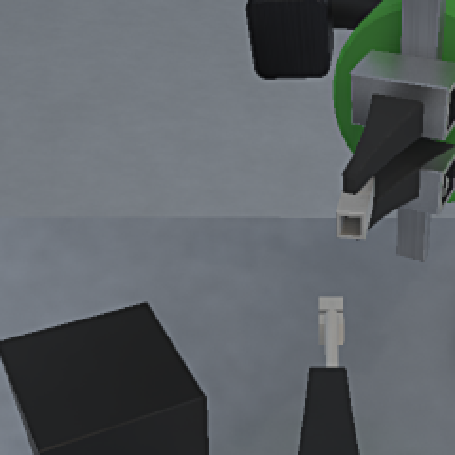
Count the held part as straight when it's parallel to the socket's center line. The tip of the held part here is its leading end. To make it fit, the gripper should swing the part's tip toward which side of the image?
Right
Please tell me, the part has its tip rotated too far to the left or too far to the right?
Too far to the left.
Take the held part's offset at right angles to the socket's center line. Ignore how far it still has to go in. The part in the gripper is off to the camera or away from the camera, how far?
To the camera, 1.1 mm.
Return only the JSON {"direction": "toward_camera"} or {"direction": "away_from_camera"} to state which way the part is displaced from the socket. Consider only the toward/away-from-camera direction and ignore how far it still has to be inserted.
{"direction": "toward_camera"}
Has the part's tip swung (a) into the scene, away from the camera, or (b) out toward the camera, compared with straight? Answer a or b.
a
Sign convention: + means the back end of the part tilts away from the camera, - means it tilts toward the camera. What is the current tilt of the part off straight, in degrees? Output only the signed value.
-8.3
